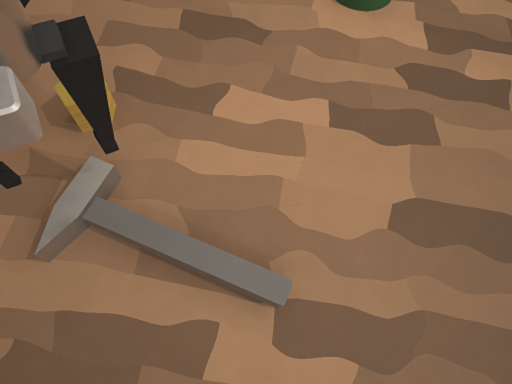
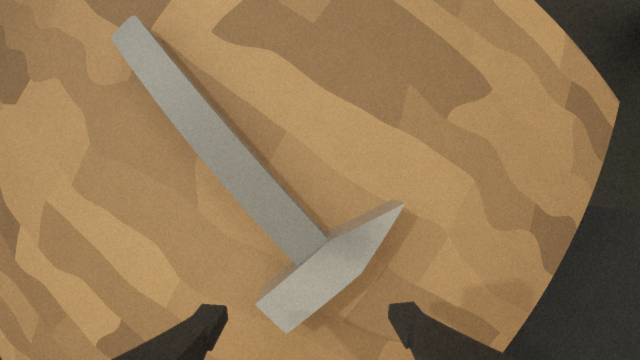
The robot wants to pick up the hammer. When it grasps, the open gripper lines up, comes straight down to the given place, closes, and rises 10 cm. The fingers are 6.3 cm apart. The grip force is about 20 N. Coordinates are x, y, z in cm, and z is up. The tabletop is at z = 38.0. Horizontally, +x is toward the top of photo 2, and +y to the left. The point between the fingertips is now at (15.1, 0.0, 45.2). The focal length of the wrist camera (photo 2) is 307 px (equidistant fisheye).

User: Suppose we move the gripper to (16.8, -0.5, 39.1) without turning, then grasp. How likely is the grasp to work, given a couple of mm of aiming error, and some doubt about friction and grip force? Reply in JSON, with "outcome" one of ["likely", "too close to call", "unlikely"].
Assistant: {"outcome": "unlikely"}

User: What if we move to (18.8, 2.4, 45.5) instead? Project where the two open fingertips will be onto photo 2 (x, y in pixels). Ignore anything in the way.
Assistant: (161, 222) and (330, 224)

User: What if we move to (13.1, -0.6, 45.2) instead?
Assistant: (248, 356) and (399, 352)

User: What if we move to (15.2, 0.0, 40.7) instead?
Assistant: (248, 274) and (366, 273)

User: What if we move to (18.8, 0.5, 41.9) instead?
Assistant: (230, 211) and (362, 210)
